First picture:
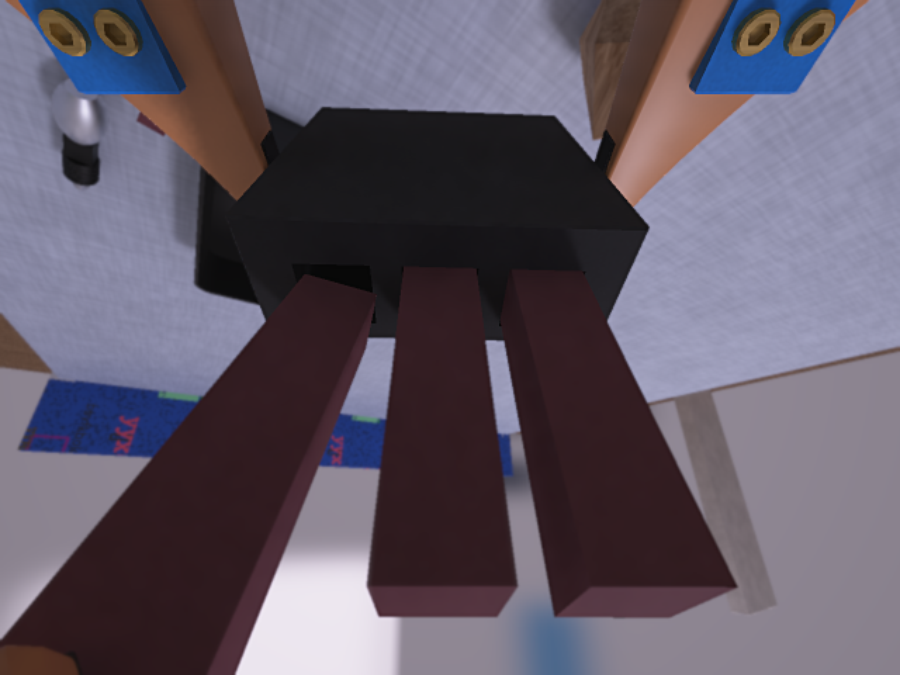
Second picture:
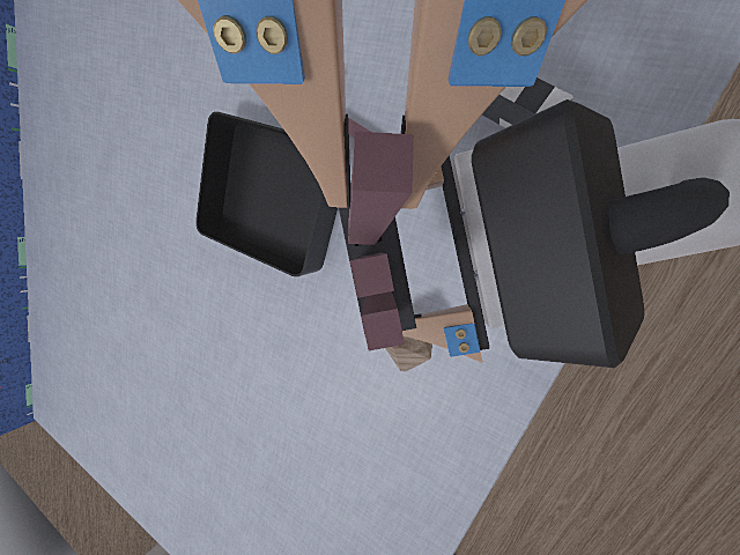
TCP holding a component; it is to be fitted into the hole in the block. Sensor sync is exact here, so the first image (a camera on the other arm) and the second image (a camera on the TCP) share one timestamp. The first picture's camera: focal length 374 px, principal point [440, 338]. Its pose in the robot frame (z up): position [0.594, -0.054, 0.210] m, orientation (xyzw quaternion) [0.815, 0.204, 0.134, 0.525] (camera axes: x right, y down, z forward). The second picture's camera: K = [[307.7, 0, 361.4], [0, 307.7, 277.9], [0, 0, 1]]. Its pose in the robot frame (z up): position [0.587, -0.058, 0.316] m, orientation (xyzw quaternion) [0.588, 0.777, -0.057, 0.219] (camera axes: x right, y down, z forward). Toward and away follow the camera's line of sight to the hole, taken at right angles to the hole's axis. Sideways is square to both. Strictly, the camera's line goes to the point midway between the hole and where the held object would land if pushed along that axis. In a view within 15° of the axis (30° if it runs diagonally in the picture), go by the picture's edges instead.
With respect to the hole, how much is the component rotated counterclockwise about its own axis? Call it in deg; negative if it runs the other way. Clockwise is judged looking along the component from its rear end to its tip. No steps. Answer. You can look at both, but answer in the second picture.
-13
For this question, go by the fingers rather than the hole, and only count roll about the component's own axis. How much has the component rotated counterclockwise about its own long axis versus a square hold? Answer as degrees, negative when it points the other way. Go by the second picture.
0
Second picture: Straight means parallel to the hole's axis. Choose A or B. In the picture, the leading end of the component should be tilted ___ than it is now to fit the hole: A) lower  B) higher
B
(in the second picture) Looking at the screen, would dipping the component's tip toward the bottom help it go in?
No
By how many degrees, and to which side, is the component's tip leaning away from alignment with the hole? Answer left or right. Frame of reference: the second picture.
6 degrees, left
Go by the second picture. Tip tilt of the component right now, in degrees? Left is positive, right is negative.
+6°
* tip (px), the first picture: [337, 313]
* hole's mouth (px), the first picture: [336, 295]
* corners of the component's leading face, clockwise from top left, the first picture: [304, 273], [376, 294], [366, 348], [301, 331]
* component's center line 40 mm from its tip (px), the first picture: [220, 518]
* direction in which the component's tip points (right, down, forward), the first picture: [0.08, -0.59, 0.80]
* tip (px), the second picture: [361, 231]
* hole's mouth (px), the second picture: [366, 230]
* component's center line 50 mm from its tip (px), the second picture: [370, 204]
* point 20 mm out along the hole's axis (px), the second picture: [364, 227]
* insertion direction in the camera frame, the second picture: [0.05, -0.09, 0.99]
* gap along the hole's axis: 3 mm
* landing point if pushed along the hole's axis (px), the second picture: [362, 231]
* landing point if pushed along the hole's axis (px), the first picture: [340, 304]
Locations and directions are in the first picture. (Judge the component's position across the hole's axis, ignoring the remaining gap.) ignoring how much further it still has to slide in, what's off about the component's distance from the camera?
it's too far
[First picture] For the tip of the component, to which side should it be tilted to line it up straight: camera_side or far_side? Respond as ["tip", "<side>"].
["tip", "camera_side"]
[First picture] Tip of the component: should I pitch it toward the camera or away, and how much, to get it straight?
Toward, 5°
